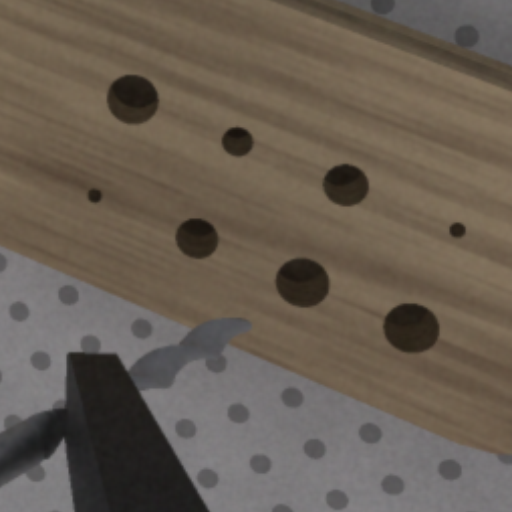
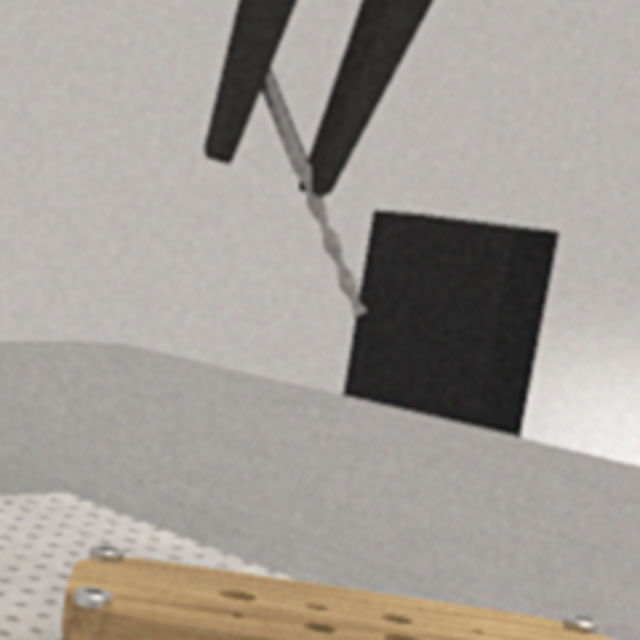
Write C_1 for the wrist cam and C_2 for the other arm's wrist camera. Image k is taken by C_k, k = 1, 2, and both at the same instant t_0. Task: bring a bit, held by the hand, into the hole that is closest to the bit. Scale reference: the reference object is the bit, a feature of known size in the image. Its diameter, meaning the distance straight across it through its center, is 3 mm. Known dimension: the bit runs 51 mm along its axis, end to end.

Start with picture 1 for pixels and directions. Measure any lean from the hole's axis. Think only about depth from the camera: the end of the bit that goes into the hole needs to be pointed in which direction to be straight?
Toward the camera

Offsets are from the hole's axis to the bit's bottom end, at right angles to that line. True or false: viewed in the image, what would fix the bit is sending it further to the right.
True

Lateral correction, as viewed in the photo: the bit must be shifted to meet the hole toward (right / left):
Right

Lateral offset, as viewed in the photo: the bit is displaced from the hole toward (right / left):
Left

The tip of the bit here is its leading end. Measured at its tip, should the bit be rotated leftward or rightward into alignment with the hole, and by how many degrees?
Leftward, 31°

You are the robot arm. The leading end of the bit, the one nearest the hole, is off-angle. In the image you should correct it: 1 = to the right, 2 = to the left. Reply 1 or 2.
2
